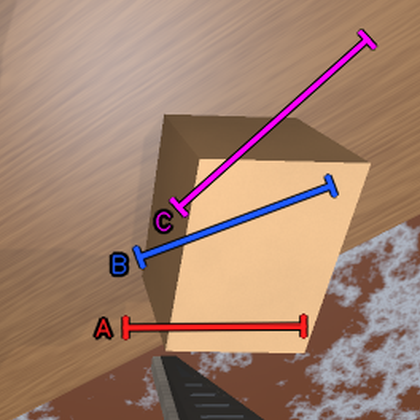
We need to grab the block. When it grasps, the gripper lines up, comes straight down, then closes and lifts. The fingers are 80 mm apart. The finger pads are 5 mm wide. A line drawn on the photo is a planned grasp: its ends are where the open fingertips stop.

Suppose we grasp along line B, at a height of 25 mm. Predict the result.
It's held firmly, and lifts cleanly.
